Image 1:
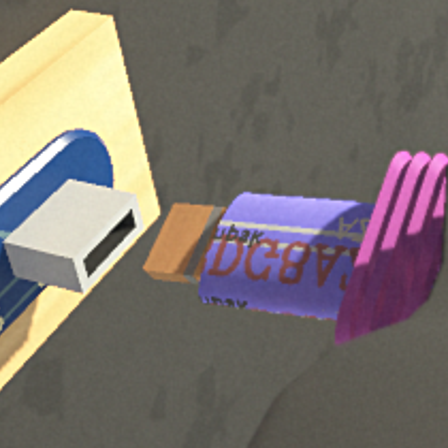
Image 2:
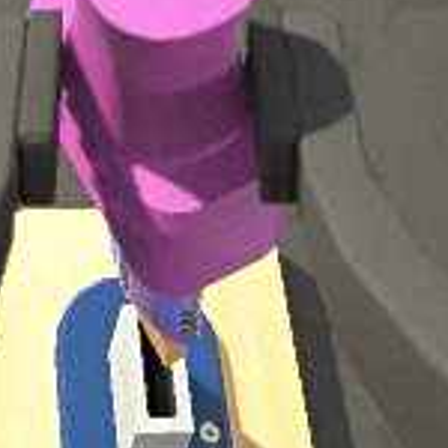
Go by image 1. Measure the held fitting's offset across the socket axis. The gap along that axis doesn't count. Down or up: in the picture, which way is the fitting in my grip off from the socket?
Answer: up
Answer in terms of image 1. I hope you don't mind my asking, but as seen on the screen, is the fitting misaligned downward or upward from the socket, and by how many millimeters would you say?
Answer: Upward, 1.6 mm
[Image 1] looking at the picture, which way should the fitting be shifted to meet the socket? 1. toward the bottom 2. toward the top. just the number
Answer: 1
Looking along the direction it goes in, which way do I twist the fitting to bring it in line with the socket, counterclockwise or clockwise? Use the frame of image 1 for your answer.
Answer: Twist it 21° clockwise.
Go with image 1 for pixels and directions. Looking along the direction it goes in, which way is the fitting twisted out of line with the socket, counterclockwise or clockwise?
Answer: It's twisted 21° counterclockwise out of line.
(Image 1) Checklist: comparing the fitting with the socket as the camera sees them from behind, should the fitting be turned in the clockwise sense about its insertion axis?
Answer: Yes
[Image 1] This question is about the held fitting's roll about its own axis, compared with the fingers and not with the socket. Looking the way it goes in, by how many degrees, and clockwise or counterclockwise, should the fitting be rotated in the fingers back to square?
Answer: It should be rotated 27° clockwise back to square.
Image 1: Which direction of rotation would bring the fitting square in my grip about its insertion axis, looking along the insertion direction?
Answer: Clockwise
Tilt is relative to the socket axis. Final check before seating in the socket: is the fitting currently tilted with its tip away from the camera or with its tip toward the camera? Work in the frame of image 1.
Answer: It is tilted with its tip 6° away from the camera.
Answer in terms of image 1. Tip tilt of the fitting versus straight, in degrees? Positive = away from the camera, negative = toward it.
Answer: +6°
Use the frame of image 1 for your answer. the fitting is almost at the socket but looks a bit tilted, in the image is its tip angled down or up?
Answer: its tip is angled down.
